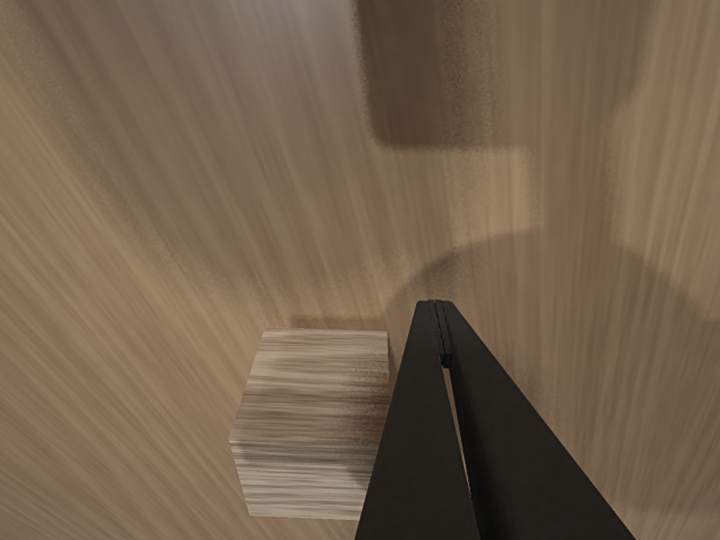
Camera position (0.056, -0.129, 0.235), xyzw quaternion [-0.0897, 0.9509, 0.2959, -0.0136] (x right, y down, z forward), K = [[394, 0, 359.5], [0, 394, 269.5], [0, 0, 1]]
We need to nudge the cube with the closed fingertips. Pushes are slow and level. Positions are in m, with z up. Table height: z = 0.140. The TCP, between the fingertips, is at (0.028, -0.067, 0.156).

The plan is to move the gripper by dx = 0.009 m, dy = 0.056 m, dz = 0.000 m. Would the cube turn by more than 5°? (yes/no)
yes

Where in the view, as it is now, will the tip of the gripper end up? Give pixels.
(359, 428)

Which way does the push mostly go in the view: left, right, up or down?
down

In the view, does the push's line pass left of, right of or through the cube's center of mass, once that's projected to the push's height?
Right of it
